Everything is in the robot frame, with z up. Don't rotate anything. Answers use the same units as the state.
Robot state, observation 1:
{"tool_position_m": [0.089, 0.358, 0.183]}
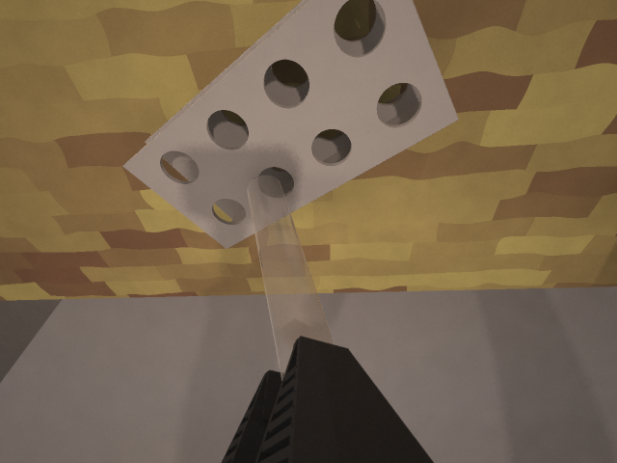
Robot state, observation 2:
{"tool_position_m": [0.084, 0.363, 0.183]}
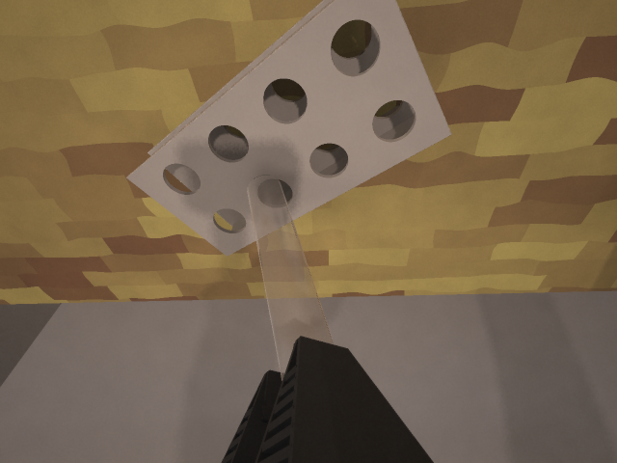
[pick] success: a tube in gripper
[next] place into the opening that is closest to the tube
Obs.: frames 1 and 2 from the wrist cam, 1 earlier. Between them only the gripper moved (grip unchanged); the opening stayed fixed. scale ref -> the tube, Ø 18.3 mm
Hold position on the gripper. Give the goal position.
[0.084, 0.363, 0.183]
